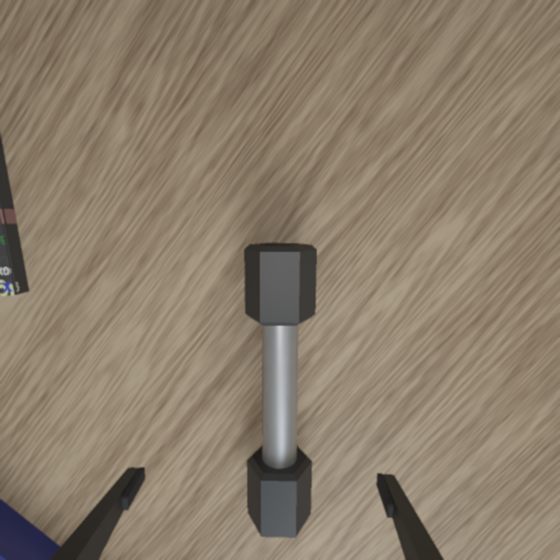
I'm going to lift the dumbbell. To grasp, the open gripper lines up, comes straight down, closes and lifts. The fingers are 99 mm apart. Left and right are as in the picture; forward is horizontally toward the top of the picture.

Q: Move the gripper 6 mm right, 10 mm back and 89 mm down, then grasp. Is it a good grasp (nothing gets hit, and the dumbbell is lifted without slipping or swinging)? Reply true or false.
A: true
